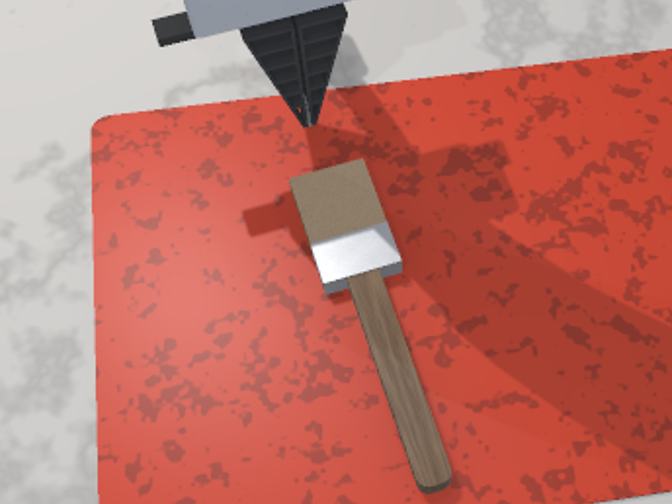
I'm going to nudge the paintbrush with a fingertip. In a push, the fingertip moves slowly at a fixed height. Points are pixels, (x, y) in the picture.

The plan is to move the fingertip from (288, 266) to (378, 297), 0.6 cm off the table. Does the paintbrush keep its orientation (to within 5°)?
Yes.
